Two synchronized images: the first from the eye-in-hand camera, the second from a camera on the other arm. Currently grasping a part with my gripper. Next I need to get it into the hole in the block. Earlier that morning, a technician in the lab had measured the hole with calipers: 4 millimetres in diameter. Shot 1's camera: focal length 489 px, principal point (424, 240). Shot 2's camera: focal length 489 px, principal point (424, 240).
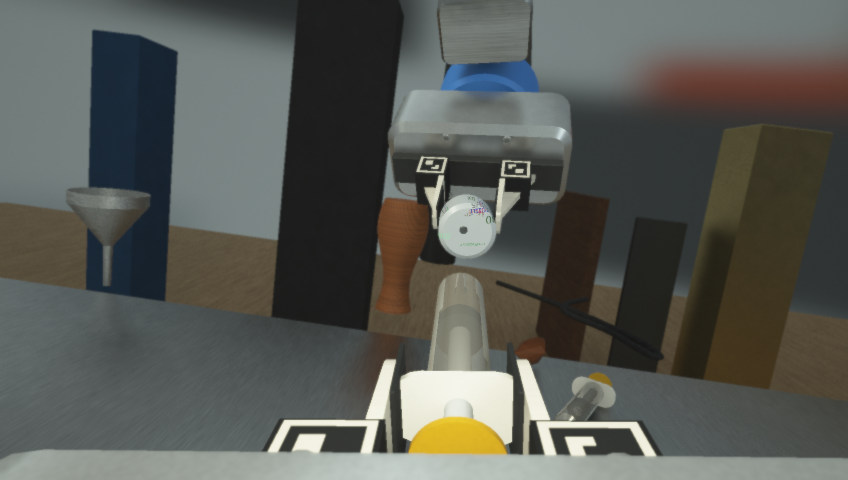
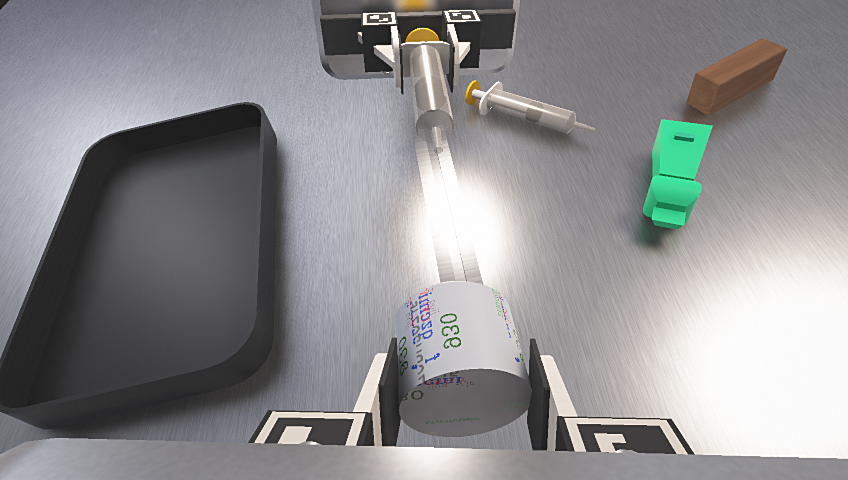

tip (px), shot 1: (460, 276)
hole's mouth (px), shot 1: (463, 230)
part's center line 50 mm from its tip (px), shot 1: (459, 347)
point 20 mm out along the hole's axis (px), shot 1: (464, 241)
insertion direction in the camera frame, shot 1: [0.05, -0.27, 0.96]
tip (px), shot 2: (438, 150)
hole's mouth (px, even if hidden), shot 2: (458, 309)
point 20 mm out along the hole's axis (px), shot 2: (448, 251)
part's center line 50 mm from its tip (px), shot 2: (428, 84)
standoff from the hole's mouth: 68 mm
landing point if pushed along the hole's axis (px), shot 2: (469, 305)
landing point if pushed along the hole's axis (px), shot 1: (458, 227)
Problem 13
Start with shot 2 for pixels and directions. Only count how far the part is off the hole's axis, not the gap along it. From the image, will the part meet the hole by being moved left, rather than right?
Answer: Yes
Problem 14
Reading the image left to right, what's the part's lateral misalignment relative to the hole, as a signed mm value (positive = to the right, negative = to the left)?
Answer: +3 mm
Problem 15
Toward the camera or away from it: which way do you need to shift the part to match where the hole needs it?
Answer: Away
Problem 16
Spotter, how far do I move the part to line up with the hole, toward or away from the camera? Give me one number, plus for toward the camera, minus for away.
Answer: -1 mm
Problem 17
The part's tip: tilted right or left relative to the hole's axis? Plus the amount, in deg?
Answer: left, 1°
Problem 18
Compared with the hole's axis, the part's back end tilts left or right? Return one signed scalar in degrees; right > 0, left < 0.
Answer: 1
